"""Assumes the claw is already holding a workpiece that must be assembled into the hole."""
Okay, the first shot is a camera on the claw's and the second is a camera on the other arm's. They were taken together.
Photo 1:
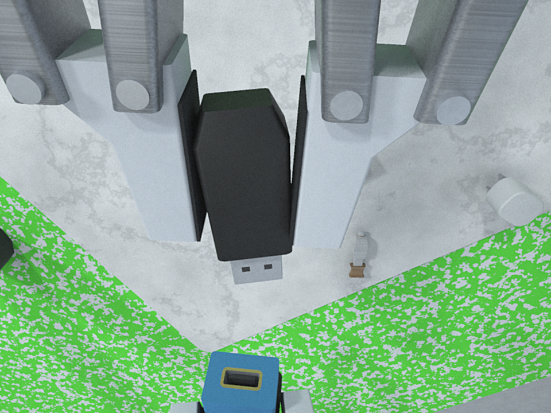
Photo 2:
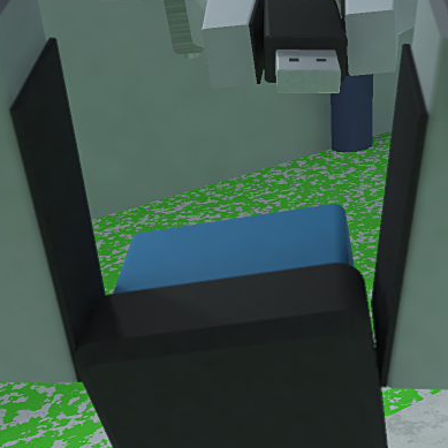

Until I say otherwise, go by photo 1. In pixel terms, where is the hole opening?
(241, 378)

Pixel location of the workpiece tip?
(258, 275)

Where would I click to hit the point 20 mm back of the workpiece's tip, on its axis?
(251, 218)

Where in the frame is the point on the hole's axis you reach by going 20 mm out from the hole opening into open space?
(238, 352)

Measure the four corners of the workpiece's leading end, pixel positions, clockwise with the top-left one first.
(233, 270), (280, 265), (283, 279), (234, 285)

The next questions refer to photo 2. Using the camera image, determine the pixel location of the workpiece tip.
(308, 81)

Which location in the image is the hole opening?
(251, 282)

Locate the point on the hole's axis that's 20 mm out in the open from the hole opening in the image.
(259, 203)

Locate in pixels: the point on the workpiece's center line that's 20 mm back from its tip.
(303, 47)

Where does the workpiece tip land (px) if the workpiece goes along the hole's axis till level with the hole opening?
(306, 271)

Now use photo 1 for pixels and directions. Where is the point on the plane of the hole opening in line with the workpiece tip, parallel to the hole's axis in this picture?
(260, 381)

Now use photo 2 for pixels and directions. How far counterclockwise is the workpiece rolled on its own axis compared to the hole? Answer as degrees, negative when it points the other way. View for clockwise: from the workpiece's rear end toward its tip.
+12

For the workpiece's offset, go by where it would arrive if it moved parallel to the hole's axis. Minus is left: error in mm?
7 mm

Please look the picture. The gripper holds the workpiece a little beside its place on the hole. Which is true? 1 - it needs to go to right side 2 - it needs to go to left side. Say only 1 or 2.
2

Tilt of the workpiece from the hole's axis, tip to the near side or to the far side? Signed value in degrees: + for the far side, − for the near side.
-1

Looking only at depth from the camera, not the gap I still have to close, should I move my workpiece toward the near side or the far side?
Toward the far side.

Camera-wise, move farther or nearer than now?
Farther

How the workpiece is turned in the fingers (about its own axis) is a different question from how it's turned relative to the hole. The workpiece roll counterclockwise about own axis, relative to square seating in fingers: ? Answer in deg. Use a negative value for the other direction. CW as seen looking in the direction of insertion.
+8

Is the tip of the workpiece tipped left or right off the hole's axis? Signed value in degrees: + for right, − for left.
+3

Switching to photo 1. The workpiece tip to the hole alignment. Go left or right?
Left
